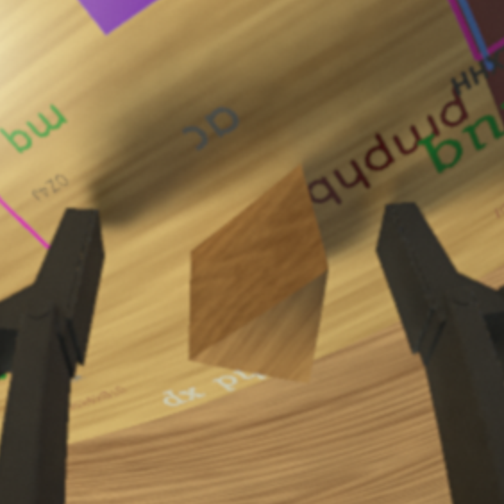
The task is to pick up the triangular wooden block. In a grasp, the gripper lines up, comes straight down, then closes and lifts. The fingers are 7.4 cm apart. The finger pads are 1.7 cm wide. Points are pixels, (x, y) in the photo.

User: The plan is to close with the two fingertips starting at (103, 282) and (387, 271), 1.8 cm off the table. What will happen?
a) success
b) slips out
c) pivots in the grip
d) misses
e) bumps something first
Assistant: a
